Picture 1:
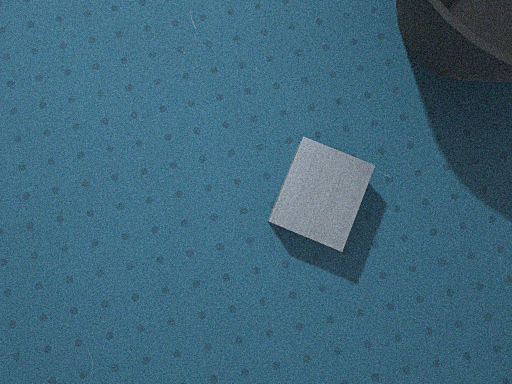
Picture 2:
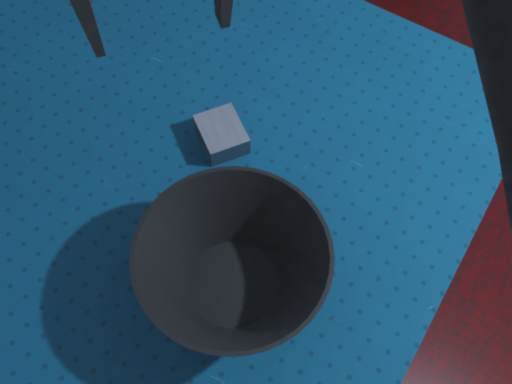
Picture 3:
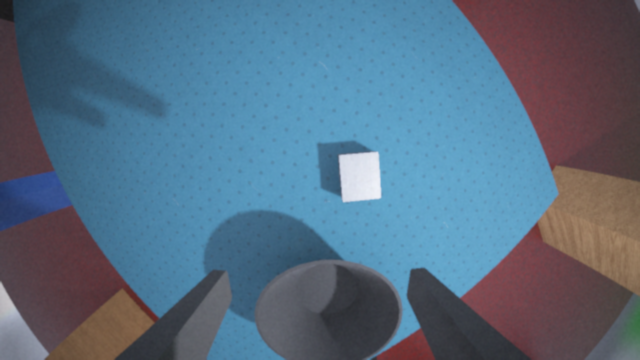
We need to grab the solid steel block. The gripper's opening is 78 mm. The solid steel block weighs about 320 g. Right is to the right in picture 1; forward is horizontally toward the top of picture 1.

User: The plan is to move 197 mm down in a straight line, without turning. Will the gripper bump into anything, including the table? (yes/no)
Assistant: yes
